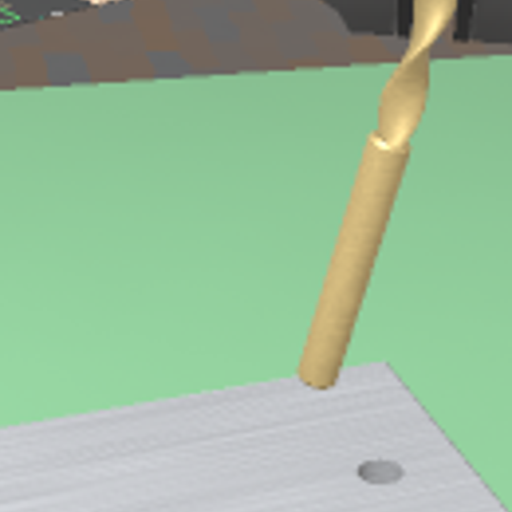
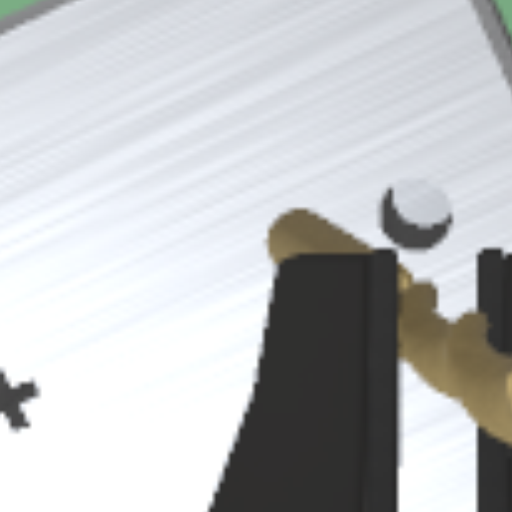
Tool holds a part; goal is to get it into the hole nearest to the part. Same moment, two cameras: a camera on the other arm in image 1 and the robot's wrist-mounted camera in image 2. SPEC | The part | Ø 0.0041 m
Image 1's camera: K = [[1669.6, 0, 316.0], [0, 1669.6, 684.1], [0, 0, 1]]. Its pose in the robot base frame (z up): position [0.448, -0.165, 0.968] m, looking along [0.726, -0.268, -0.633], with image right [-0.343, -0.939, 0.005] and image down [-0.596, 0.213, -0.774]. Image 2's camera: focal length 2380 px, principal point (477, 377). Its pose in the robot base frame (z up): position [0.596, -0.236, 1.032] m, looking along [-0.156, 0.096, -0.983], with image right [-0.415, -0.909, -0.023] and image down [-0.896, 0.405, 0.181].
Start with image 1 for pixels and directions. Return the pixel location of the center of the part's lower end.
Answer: (315, 380)
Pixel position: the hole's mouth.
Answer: (380, 472)
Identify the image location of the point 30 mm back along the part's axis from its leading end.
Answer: (406, 89)
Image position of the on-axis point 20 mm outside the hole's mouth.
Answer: (386, 292)
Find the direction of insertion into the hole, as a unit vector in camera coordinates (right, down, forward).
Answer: [-0.01, 0.77, 0.63]
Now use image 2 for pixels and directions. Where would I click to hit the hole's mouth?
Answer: (415, 214)
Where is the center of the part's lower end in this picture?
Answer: (298, 240)
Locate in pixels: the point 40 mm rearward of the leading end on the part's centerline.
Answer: (446, 342)
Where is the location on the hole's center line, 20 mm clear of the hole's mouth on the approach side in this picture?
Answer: (398, 254)
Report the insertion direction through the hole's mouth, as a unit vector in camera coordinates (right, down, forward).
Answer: [0.02, -0.18, 0.98]
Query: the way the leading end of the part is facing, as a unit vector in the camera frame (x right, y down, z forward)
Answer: [-0.24, -0.17, 0.96]
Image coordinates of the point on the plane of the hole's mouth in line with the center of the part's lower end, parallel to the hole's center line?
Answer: (313, 221)
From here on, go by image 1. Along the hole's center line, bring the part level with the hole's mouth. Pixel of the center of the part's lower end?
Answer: (315, 471)
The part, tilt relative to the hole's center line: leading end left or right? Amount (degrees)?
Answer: left, 15°
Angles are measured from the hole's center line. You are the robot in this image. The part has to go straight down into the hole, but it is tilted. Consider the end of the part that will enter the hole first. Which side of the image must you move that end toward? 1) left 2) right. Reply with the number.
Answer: 2
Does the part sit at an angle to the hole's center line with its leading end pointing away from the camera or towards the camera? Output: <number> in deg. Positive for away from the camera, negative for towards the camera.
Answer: +1
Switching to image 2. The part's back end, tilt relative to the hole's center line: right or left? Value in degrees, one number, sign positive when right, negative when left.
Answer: +15
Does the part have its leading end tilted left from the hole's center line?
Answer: yes
